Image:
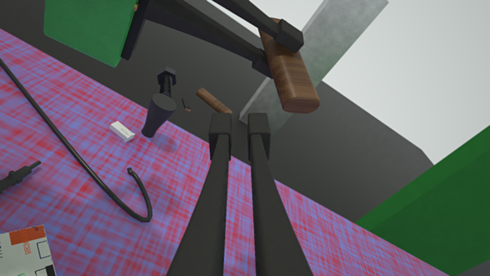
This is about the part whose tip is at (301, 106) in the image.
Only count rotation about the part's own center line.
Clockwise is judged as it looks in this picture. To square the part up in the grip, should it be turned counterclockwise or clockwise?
Clockwise
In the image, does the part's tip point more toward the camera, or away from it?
Toward
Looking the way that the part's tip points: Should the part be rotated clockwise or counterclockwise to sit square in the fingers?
Counterclockwise
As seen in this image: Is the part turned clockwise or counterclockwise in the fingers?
Counterclockwise
